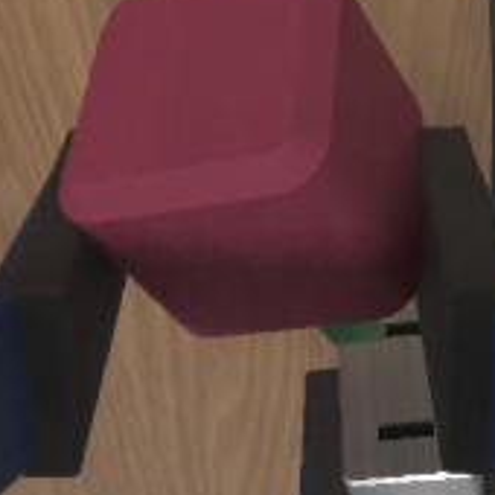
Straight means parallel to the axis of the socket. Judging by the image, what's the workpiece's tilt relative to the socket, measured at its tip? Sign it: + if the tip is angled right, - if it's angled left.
11°

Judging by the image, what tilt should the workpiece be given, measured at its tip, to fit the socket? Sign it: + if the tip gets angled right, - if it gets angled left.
-11°

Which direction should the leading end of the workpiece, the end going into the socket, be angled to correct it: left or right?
left

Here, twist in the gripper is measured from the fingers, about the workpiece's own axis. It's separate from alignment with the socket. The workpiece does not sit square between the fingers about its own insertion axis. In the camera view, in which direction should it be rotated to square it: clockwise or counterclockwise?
Counterclockwise

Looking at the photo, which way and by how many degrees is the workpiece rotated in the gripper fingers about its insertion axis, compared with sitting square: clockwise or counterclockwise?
clockwise, 6°

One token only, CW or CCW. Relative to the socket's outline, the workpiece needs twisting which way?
CCW

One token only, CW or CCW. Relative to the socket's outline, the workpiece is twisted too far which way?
CW

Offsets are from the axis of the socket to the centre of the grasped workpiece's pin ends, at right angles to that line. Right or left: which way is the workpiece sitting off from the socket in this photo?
left

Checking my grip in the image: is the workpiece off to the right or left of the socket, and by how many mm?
Left, 1 mm

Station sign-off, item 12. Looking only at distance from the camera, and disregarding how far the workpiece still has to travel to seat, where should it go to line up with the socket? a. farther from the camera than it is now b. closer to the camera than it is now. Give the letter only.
b

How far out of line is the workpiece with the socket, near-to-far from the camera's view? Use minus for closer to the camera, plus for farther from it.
+5 mm

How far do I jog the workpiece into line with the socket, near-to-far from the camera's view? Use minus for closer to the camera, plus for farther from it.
-5 mm
